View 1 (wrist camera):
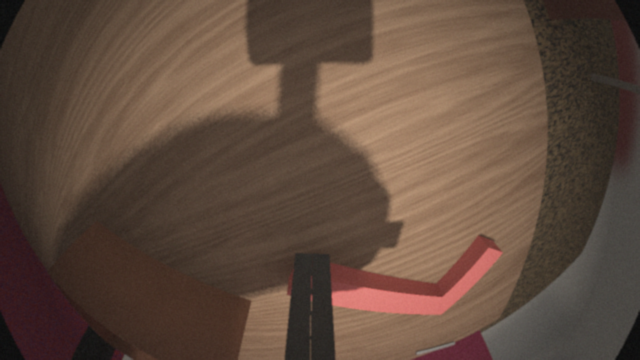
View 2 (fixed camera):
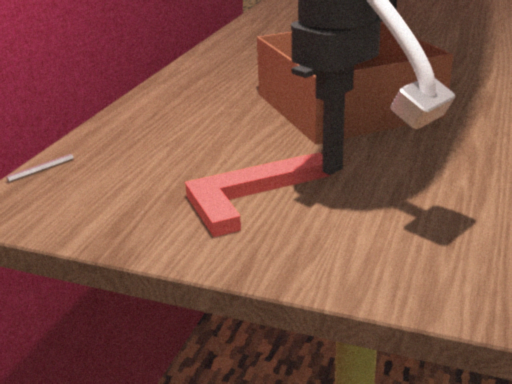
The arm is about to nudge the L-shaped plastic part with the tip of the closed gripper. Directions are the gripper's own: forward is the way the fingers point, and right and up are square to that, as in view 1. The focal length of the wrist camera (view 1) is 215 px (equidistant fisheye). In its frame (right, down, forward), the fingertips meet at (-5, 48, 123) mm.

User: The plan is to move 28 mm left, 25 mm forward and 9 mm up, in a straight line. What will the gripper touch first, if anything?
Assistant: The table

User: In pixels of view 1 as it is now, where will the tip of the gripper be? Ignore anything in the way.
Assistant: (272, 221)

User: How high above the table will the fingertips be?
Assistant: -13 mm

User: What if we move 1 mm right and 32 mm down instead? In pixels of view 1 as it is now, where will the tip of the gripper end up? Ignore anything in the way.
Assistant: (313, 289)
